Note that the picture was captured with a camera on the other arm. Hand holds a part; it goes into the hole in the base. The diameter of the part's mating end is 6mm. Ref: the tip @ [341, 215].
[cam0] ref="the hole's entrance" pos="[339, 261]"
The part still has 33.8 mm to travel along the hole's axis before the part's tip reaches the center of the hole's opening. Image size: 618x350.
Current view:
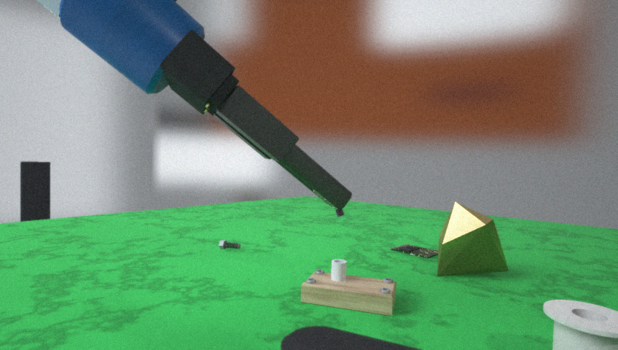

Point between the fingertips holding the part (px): [340, 199]
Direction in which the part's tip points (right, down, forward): [0.33, 0.95, -0.01]
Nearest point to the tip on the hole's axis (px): [340, 215]
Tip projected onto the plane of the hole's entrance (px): [339, 261]
